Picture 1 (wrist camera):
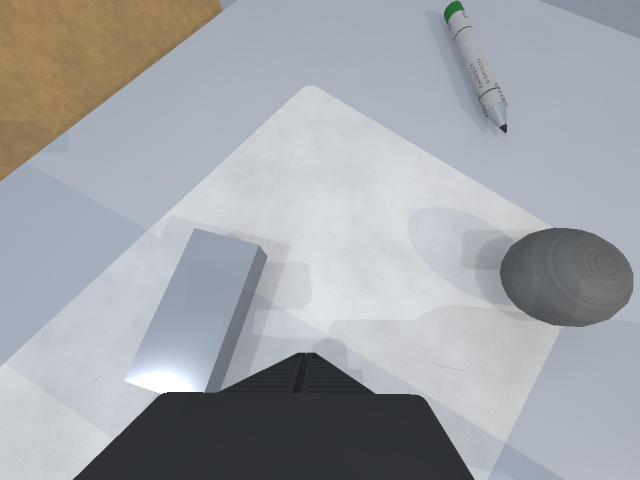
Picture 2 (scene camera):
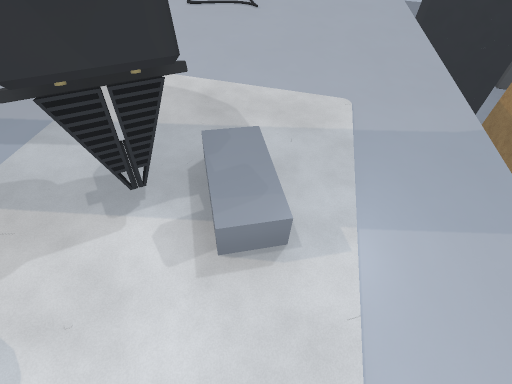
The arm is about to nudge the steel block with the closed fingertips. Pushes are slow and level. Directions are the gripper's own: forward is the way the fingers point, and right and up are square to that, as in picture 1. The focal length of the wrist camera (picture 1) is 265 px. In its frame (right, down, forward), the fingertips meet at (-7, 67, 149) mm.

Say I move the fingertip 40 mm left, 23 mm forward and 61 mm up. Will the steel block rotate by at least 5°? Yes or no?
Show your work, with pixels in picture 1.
The push goes from (306, 358) to (246, 248).
In picture 1, it goes mostly up.
The center of mass is at (206, 309).
The push's line passes right of the center of mass.
Pushing up, right of the center of mass, turns it counterclockwise.
Answer: Yes
